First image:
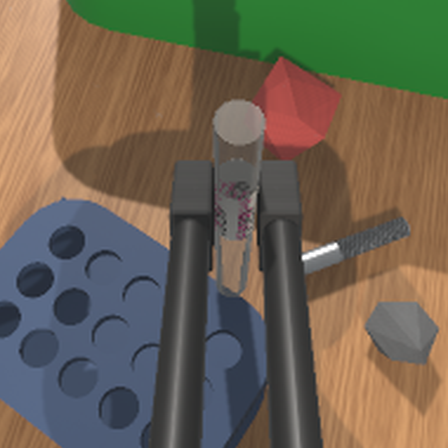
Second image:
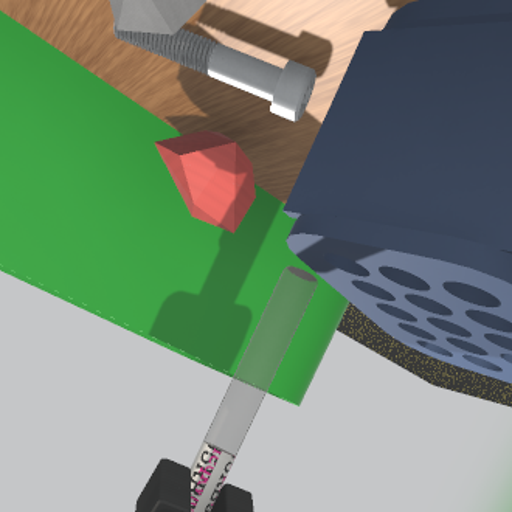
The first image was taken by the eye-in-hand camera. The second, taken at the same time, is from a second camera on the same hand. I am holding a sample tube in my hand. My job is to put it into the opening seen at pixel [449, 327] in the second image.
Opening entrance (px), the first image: [110, 334]
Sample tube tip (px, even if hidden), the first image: [231, 282]
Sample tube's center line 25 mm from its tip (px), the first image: [232, 254]
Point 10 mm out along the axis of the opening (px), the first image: [105, 324]
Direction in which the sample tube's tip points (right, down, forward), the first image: [-0.02, 0.47, 0.88]
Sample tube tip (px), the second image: [302, 274]
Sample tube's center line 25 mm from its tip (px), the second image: [258, 366]
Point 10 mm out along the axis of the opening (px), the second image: [429, 365]
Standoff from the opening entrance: 2 mm
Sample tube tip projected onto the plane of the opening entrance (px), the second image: [305, 266]
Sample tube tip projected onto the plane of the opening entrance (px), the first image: [231, 285]

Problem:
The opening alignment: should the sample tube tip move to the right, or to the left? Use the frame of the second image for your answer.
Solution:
Right

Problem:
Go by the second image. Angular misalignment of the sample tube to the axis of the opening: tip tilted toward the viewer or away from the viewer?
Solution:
Away

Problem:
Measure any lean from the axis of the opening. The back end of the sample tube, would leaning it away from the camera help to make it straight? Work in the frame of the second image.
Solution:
Yes

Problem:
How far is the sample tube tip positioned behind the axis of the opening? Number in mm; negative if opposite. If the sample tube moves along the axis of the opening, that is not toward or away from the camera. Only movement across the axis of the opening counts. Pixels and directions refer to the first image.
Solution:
+5

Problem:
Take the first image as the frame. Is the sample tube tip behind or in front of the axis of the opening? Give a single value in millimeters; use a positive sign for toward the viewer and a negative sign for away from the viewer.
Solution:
-5
